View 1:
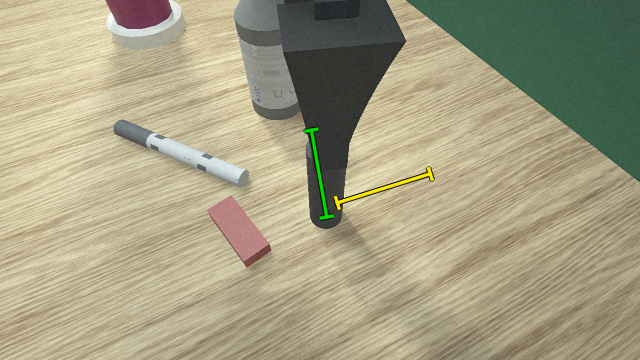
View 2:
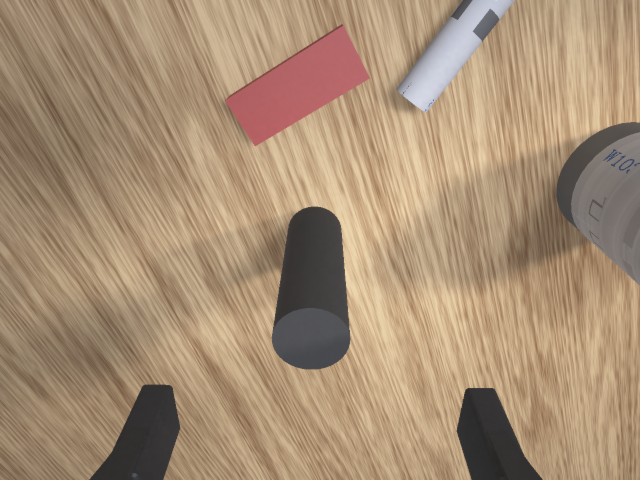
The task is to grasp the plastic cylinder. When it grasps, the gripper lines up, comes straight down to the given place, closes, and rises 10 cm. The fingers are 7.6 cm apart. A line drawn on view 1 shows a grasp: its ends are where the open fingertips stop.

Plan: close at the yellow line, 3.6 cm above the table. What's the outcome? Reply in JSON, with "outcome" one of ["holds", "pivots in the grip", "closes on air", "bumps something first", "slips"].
{"outcome": "bumps something first"}
